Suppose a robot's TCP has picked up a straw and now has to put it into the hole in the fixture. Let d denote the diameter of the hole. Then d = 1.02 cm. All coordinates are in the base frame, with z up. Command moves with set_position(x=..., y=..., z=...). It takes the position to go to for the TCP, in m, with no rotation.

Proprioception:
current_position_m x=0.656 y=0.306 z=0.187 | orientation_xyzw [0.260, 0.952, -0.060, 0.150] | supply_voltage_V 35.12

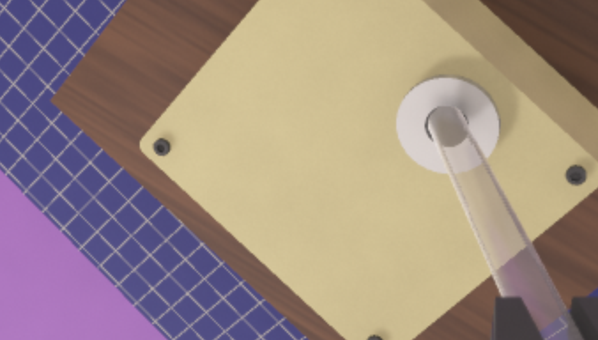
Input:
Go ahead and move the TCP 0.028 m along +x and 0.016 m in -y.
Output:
set_position(x=0.684, y=0.290, z=0.187)
